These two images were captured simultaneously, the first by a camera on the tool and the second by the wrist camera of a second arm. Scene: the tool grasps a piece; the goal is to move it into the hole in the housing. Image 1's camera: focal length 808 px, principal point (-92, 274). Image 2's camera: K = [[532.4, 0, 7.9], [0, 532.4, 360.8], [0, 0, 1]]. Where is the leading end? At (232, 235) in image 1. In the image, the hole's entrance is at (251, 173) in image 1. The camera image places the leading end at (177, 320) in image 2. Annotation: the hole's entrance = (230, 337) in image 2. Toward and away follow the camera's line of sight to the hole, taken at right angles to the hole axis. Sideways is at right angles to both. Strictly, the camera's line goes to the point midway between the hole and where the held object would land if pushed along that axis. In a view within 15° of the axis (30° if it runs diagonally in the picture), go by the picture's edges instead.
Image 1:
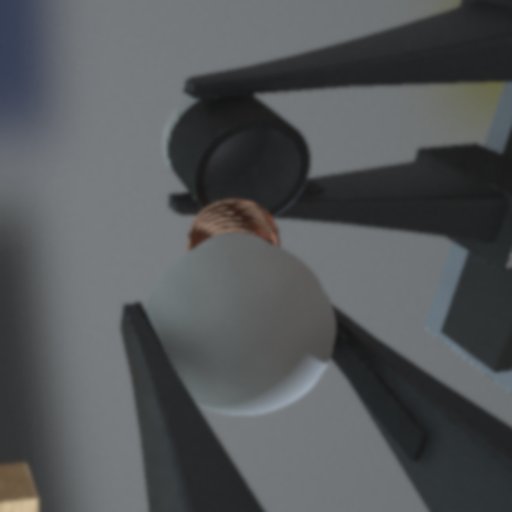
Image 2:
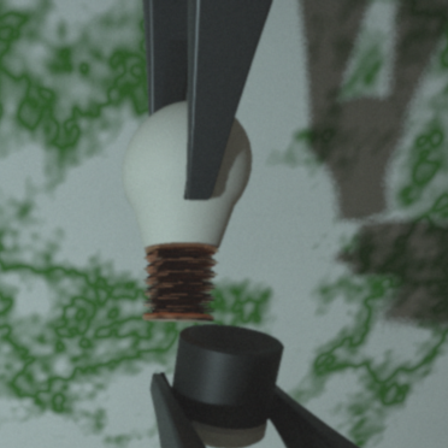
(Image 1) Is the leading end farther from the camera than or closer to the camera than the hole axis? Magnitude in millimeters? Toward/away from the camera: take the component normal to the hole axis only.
6.7 mm farther
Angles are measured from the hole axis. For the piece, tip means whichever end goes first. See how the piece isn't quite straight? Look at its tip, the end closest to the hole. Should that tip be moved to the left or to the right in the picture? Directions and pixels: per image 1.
Left
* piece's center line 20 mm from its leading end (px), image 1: (234, 282)
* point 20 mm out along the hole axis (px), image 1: (293, 216)
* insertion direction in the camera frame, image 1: [0.01, -0.48, 0.88]
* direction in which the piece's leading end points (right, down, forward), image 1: [0.32, -0.46, 0.83]
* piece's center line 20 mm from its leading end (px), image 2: (181, 235)
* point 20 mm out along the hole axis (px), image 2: (246, 251)
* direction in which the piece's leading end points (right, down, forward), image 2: [-0.03, 1.00, 0.05]
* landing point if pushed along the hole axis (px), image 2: (175, 332)
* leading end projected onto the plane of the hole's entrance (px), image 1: (227, 229)
